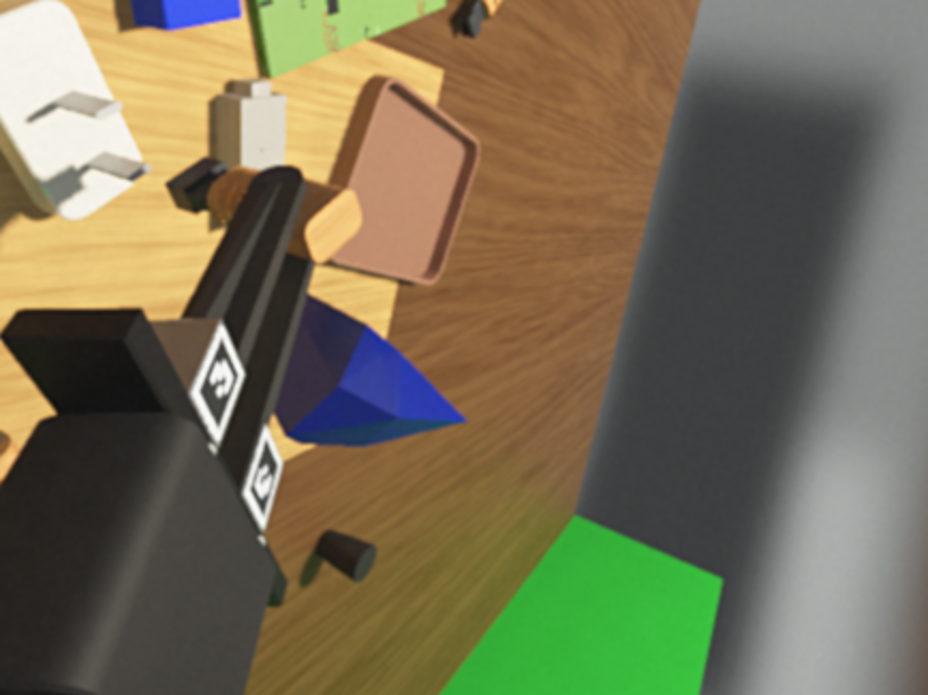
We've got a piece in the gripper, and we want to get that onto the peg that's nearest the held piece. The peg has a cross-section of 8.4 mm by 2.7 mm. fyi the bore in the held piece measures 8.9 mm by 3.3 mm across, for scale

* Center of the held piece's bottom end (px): (190, 182)
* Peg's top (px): (139, 173)
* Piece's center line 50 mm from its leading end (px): (315, 220)
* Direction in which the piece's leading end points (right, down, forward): [-0.88, -0.22, 0.42]
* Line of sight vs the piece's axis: 39°
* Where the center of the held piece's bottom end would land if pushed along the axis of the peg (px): (146, 168)
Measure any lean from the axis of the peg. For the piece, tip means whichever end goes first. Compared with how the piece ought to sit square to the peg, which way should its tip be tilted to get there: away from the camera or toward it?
Toward it
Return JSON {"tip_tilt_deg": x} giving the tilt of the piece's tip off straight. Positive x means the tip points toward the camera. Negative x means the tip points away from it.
{"tip_tilt_deg": -4}
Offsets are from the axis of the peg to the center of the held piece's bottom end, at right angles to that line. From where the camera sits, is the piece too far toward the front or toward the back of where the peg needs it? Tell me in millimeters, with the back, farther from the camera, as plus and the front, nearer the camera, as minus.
+2 mm
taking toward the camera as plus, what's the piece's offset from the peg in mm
-2 mm
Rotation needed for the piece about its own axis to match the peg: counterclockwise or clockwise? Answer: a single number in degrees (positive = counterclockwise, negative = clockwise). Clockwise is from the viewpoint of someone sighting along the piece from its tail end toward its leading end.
0
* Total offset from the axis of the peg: 3 mm
